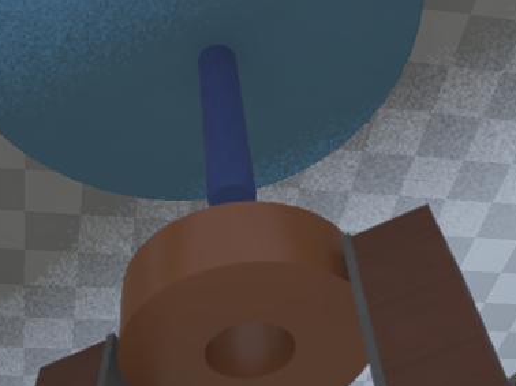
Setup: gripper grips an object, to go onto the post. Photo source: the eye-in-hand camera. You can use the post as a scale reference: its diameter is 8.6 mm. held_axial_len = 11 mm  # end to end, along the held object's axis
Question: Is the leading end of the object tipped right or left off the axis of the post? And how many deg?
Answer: 0°

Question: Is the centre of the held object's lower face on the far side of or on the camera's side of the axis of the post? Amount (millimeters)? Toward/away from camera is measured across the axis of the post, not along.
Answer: camera's side, 0.2 mm

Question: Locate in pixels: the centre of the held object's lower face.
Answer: (243, 288)

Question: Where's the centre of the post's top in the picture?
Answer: (232, 200)

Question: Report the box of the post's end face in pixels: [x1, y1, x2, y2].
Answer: [211, 185, 253, 215]

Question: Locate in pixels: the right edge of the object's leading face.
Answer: (361, 273)

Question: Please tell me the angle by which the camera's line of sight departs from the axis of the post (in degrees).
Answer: 43°

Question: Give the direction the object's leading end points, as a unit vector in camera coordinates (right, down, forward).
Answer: [-0.11, -0.58, 0.81]

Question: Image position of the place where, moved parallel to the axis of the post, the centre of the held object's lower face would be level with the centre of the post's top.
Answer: (233, 199)
